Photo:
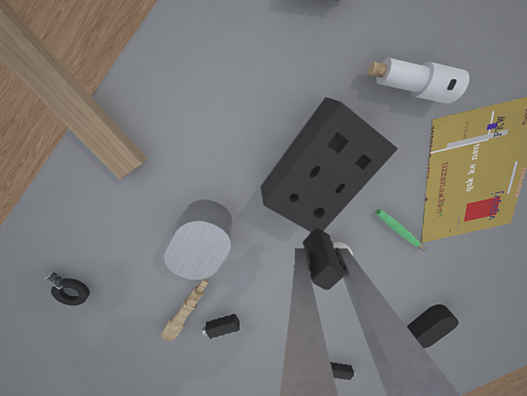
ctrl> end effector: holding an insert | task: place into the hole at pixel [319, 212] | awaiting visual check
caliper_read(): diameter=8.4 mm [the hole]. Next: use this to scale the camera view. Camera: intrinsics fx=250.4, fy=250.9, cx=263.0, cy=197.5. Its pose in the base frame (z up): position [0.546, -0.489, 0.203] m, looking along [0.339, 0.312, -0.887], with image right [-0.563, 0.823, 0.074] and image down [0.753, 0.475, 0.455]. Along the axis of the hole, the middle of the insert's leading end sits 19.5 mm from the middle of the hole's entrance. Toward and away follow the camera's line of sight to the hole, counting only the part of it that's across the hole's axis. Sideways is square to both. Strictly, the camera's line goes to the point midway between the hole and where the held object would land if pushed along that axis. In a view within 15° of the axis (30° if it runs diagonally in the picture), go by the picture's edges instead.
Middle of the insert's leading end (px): (314, 234)
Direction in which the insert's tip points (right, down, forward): [0.00, -0.46, 0.89]
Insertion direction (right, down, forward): [-0.07, -0.46, 0.89]
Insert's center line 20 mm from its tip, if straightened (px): (323, 255)
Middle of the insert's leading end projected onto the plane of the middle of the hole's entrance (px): (307, 218)

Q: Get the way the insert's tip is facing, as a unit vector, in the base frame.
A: [-0.04, 0.06, -1.00]

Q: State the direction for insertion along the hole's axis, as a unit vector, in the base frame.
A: [0.00, 0.00, -1.00]

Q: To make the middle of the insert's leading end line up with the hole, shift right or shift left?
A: Right

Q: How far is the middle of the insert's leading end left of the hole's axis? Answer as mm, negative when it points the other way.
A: 8.8

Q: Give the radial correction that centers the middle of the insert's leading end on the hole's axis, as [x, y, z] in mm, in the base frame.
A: [-7.8, 4.0, 0.0]
